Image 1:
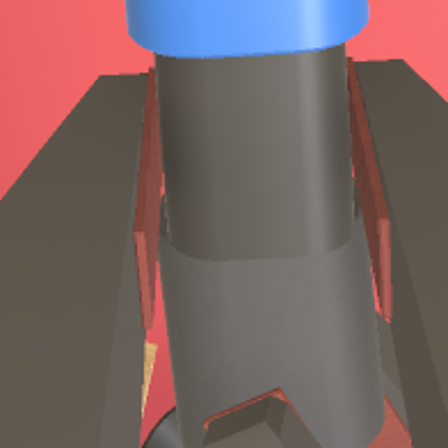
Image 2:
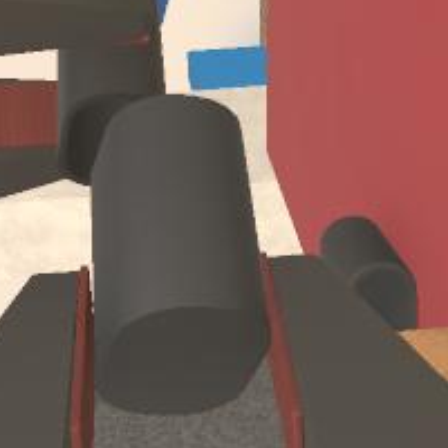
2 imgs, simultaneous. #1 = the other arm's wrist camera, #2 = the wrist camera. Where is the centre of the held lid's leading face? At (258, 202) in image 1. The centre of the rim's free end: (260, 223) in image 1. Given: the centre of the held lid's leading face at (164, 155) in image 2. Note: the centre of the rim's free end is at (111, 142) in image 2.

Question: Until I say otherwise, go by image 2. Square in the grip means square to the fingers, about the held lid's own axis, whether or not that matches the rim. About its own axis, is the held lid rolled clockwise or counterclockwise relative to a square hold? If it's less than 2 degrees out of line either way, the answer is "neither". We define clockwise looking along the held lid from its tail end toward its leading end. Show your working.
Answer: Across its leading end, its midline runs from (98, 149) to (228, 161)
Square in the fingers, that would run from (97, 160) to (231, 150)
So it's rolled about 16° clockwise
=> Clockwise

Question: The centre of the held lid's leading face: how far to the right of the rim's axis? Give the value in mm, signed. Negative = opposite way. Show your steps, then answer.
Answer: Leading end at (164, 155), rim at (111, 142)
Gap along the axis ≈ 1.5 mm
Pushed straight on, it lands at (163, 145)
Its miss has a component of 51.6 px right
Scale that way ≈ 7.59 px/mm
Offset = 51.6 / 7.59 = 6.8 mm
=> 6.8

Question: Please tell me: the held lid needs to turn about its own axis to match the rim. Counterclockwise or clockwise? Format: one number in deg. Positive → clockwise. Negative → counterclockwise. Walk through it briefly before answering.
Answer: Across its leading end, its midline runs from (98, 149) to (228, 161)
Matched to the rim, that would run from (97, 152) to (229, 159)
So it's rolled about 4° clockwise
=> -4

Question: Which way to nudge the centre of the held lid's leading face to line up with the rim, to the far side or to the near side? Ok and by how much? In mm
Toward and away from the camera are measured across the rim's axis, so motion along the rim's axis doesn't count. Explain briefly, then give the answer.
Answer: Image 2: leading end at (164, 155), rim at (111, 142)
Image 1: leading end at (258, 202), rim at (260, 223)
Let g be the gap along the axis, d the offset away from image 2's camera, and s the offset to the right in image 2
s ≈ 6.8 mm
In image 2 it looks 2.0 mm out along the axis: 0.83 g + 0.56 d - 0.02 s = 2.0
In image 1 it looks -0.1 mm across the axis (right is positive): -0.98 d + 0.19 s = -0.1
Solving: g = 1.6 mm, d = 1.4 mm
=> 1.4 mm to the near side

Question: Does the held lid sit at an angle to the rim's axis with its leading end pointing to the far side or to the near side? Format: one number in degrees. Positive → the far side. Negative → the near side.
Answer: 2

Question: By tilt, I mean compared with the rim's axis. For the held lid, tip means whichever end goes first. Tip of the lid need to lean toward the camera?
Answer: Yes

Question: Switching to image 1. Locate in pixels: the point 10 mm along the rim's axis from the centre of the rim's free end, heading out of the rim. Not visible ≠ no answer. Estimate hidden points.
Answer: (265, 302)

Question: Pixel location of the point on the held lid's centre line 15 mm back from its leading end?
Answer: (270, 314)

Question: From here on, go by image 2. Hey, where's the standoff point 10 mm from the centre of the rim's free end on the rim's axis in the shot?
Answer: (114, 210)

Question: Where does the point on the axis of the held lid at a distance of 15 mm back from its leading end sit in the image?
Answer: (172, 257)

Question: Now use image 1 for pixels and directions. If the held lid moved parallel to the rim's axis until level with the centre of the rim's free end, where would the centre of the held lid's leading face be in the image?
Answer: (257, 191)
